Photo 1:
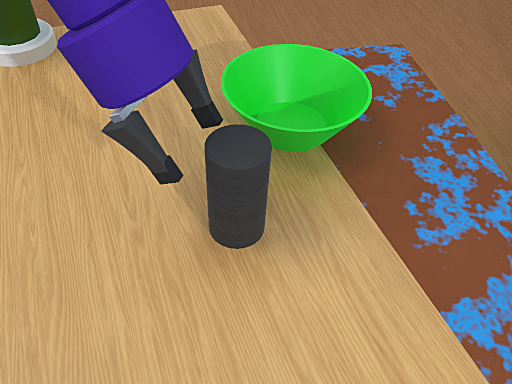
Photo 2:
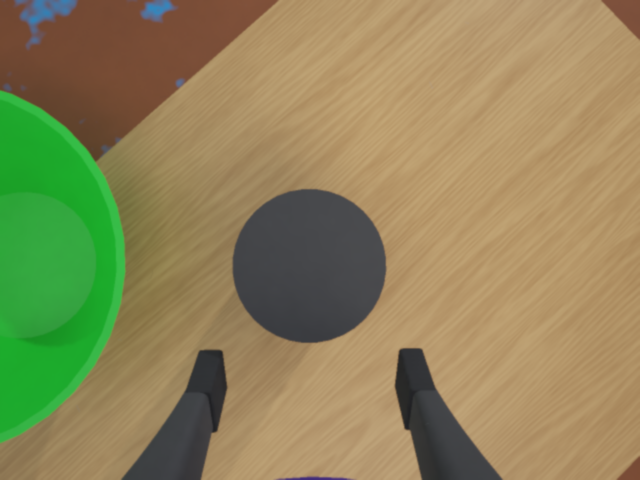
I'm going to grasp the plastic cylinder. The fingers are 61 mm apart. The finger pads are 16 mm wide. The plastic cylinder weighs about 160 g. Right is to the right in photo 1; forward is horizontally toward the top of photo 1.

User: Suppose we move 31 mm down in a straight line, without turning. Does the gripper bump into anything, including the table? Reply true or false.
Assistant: false
